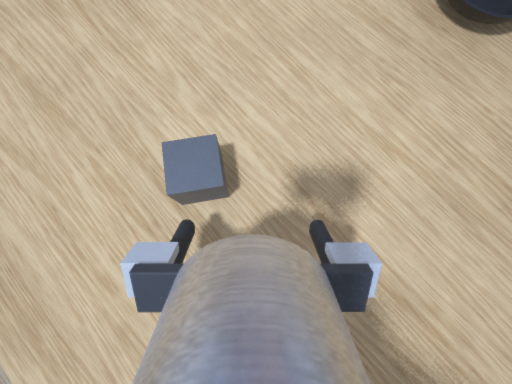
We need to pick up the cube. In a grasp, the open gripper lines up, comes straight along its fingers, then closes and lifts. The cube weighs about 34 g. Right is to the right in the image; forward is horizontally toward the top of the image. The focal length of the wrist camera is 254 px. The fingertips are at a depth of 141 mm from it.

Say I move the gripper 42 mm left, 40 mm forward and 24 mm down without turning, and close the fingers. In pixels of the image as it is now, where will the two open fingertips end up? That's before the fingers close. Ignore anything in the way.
(143, 171) and (236, 172)

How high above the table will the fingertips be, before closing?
12 mm

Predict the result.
It's held firmly, and lifts cleanly.

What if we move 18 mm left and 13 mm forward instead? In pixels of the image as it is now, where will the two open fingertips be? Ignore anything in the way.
(164, 203) and (276, 204)
